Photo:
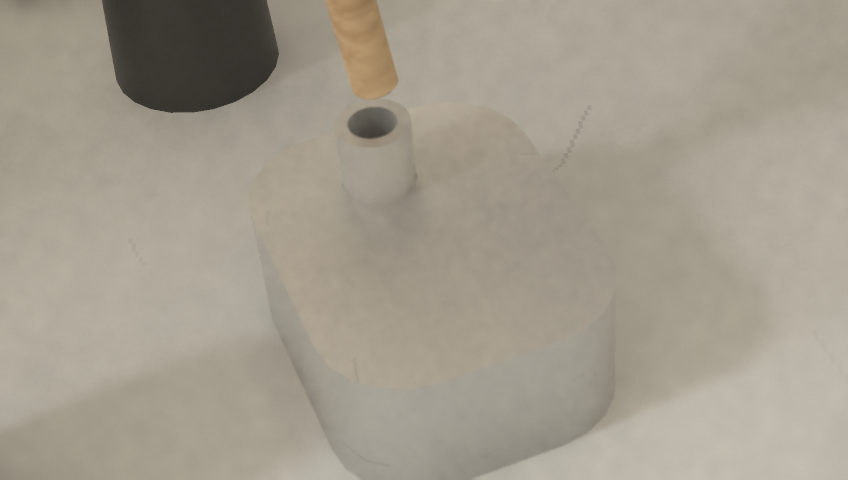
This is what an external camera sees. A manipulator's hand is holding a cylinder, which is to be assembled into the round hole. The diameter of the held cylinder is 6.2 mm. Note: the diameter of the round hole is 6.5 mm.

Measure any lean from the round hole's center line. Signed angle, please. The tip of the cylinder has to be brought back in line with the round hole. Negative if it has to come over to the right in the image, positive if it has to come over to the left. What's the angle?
8°
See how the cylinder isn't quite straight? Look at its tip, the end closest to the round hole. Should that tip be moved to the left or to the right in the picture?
Left
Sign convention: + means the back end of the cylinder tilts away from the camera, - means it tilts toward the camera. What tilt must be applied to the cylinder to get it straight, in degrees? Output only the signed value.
-5
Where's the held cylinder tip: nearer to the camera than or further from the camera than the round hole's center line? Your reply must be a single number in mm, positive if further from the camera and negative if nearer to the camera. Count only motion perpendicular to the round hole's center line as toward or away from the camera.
+3
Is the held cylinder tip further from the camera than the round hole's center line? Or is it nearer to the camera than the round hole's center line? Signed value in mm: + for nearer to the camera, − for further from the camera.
-3
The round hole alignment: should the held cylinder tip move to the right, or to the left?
left
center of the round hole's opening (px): (372, 122)
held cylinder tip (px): (376, 88)
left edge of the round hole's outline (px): (347, 125)
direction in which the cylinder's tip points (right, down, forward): [0.22, 0.76, 0.62]
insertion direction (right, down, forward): [0.07, 0.72, 0.69]
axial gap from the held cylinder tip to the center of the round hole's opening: 4 mm
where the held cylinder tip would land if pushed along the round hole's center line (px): (378, 109)
